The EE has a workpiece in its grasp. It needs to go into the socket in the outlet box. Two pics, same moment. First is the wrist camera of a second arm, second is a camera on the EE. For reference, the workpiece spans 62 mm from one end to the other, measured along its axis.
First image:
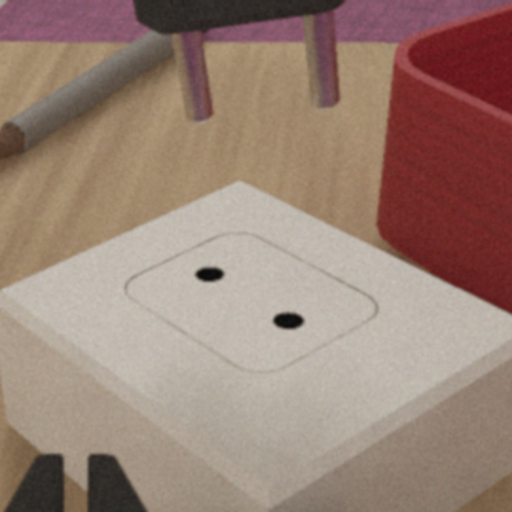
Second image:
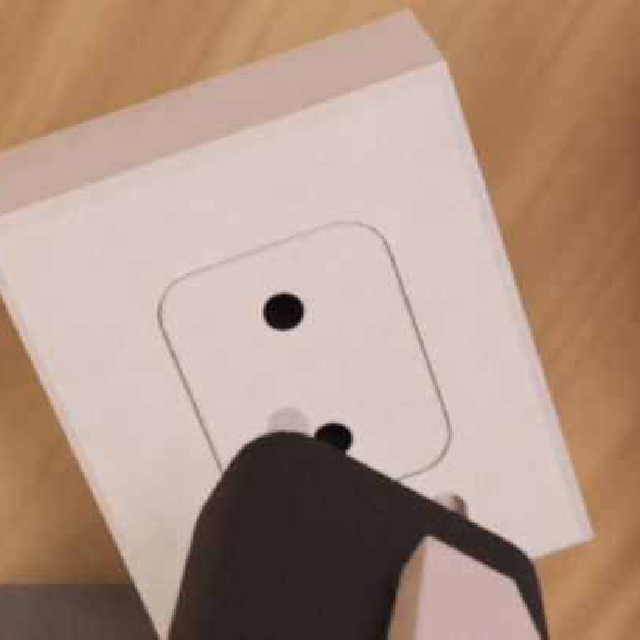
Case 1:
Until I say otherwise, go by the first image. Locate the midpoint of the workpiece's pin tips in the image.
[262, 111]
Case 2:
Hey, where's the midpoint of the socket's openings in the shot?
[247, 296]
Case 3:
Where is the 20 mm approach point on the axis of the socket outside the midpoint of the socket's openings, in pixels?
[250, 187]
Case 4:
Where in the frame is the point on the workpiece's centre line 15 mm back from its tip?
[250, 14]
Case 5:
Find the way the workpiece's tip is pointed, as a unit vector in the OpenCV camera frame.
[0.22, 0.73, 0.64]
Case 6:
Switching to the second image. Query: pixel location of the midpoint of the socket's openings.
[308, 377]
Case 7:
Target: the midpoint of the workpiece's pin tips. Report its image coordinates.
[368, 466]
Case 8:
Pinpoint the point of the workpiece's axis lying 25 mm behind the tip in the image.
[365, 602]
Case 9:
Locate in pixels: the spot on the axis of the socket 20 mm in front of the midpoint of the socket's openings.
[324, 458]
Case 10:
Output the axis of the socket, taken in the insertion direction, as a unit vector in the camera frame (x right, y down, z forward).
[-0.10, -0.35, 0.93]
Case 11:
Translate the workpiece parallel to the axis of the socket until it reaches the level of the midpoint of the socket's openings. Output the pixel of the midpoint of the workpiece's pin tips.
[338, 343]
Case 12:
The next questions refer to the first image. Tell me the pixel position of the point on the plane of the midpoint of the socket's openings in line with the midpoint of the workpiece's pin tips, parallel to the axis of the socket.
[257, 278]
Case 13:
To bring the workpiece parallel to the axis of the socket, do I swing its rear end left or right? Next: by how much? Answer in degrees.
right, 8 deg
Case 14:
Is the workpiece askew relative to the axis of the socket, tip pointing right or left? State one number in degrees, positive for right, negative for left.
8
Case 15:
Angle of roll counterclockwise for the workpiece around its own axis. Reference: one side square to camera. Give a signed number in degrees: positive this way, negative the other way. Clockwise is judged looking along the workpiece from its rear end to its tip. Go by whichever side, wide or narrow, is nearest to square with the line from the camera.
-8
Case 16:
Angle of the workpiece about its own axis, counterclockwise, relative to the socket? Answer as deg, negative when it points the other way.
42
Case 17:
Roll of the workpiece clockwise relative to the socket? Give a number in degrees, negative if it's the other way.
-42
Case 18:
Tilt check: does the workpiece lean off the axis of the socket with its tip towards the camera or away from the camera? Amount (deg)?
away, 1 deg
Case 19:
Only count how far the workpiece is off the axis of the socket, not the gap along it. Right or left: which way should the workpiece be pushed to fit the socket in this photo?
It should be pushed to the left.
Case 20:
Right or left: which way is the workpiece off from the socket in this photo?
It's off to the right.
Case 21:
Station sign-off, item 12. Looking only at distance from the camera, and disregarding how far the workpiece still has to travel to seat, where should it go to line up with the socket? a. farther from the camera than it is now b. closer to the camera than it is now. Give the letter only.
b
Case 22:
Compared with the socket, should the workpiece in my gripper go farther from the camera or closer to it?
It should go closer to the camera.
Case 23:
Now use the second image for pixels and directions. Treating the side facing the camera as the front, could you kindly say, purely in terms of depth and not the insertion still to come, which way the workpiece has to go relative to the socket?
Toward the back
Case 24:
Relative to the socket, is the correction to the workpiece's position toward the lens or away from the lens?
Away from the lens
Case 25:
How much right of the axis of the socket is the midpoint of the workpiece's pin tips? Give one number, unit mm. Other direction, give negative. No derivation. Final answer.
4.5
